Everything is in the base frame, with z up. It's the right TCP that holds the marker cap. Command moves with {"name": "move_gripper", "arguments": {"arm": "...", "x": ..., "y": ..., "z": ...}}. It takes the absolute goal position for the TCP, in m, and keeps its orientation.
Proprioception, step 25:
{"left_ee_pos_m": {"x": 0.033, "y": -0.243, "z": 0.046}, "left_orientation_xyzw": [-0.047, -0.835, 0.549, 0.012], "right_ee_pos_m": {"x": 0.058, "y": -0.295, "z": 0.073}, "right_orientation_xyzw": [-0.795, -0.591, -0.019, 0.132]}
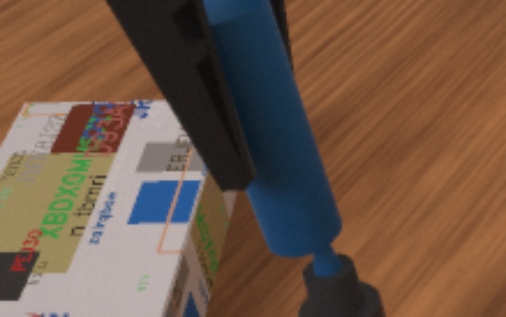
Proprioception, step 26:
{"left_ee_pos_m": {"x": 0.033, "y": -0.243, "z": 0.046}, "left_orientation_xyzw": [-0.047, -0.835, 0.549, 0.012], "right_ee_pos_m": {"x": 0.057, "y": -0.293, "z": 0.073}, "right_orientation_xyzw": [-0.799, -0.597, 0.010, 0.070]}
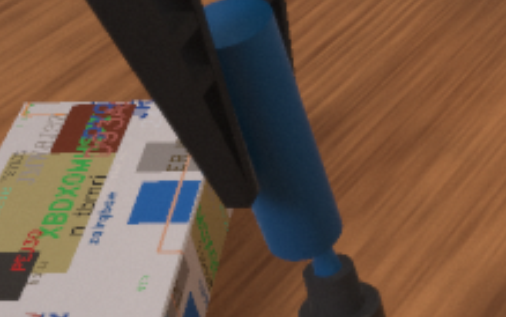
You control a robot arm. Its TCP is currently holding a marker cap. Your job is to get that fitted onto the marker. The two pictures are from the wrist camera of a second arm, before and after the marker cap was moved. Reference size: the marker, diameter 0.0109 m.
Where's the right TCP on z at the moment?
0.073 m
